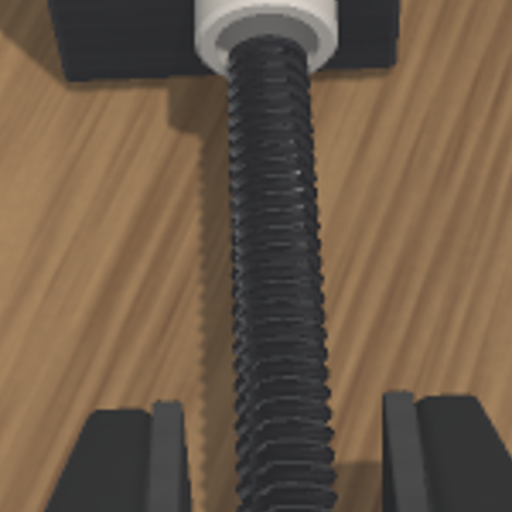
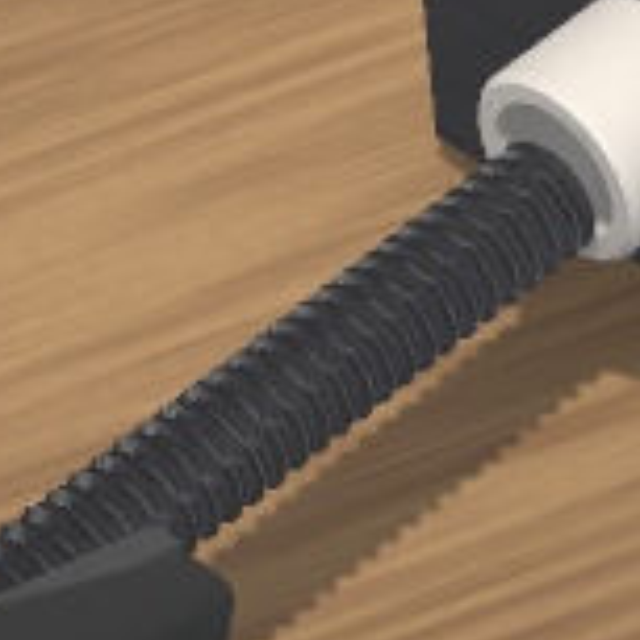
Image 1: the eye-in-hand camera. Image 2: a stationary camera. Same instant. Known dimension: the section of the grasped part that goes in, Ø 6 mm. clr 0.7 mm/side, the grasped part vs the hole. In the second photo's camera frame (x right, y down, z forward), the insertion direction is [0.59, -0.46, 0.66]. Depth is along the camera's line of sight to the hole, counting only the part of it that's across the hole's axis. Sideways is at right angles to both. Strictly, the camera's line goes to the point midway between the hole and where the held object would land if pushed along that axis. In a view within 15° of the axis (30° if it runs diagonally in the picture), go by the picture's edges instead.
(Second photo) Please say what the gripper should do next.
Shift the grasped part 0.7 mm up in the image and 1.0 mm closer to the camera. Then guide it straight in.
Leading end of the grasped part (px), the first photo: [267, 57]
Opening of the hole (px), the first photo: [266, 45]
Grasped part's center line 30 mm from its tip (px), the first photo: [285, 468]
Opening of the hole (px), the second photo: [553, 171]
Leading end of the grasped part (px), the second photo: [552, 192]
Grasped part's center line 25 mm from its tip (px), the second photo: [135, 512]
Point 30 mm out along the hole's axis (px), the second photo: [44, 560]
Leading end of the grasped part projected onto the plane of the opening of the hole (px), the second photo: [555, 190]
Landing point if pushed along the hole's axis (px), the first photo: [267, 55]
